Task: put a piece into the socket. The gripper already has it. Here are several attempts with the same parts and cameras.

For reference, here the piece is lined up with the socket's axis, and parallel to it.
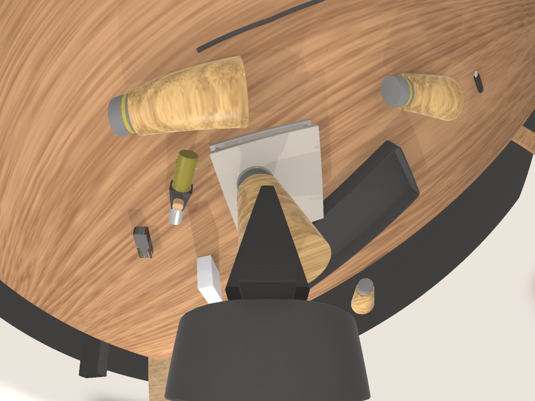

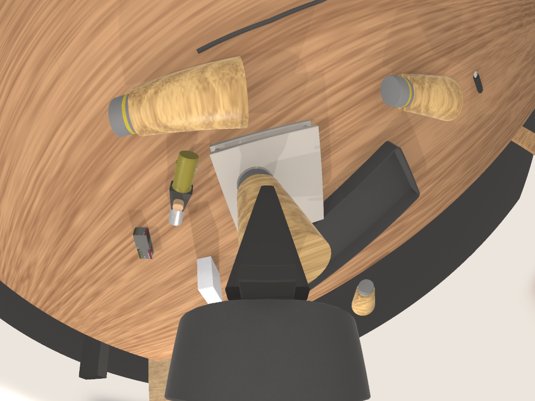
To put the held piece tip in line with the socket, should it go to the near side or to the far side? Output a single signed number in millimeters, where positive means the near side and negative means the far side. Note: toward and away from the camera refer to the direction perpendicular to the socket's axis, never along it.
-0.1
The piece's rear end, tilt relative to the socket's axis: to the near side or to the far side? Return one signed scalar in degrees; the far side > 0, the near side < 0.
0
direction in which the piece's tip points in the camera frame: [-0.23, -0.56, 0.79]

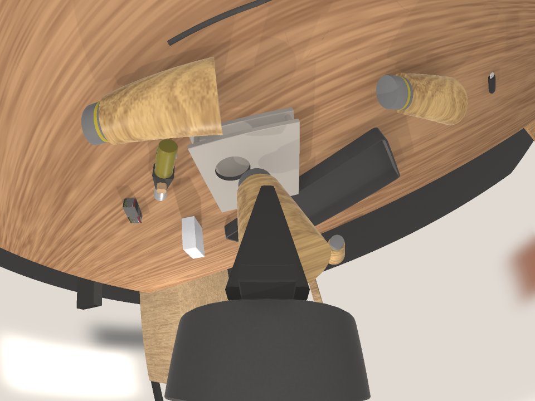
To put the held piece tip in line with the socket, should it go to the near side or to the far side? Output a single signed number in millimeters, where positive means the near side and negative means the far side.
2.2
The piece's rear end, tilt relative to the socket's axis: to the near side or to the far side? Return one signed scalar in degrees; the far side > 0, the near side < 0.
-21
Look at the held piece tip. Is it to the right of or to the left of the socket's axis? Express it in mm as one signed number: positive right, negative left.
16.7
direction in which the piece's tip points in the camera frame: [-0.23, -0.57, 0.79]

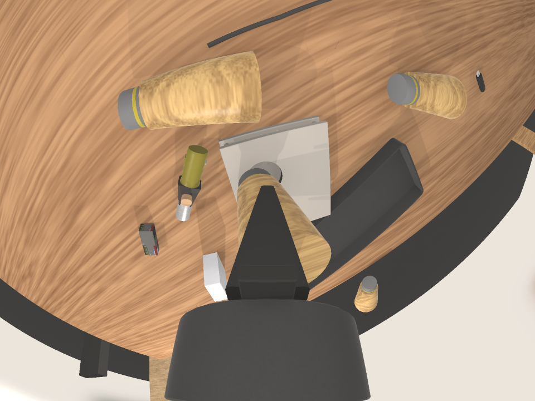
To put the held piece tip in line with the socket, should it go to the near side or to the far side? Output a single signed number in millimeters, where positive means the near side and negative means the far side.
0.2
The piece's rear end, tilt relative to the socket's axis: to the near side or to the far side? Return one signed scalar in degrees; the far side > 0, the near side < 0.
0
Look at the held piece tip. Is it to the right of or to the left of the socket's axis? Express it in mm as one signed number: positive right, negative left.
-8.7
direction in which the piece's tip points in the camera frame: [-0.23, -0.57, 0.79]

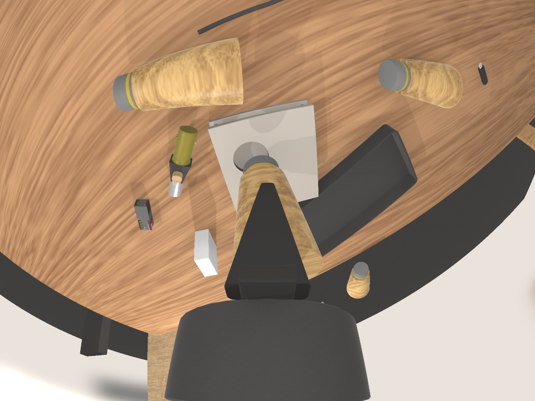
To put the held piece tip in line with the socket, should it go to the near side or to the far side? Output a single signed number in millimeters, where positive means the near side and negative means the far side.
1.4
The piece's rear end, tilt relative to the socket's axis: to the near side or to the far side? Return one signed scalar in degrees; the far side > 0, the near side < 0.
5
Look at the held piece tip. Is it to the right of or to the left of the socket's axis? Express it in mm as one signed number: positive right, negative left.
5.2
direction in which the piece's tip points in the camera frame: [-0.12, -0.72, 0.68]

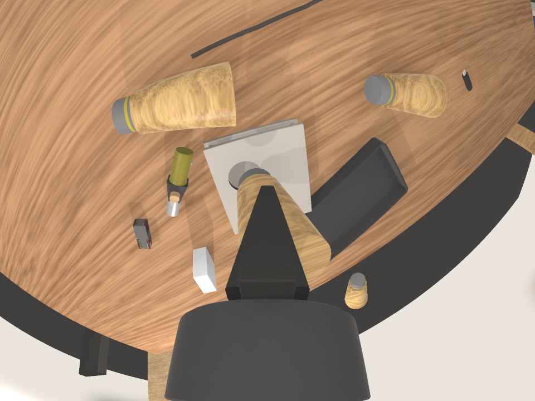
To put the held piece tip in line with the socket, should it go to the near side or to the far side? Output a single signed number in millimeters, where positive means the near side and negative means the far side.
-2.1
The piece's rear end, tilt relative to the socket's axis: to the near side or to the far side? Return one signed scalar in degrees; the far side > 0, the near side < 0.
0
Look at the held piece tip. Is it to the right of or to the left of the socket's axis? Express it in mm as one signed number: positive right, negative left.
6.6
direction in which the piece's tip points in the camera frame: [-0.23, -0.57, 0.79]

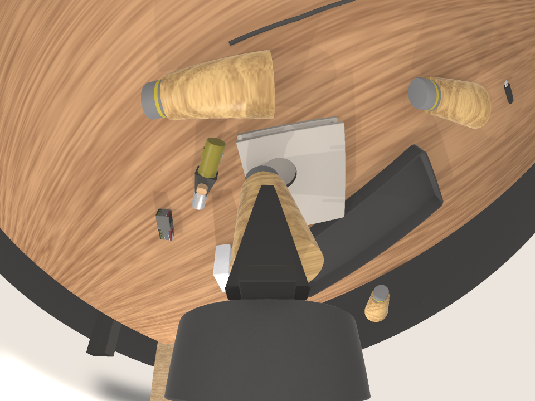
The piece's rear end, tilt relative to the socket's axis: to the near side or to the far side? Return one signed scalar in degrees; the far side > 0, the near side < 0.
2
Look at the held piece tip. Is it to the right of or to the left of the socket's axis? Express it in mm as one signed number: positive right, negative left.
-15.1
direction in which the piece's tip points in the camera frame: [-0.11, -0.60, 0.79]
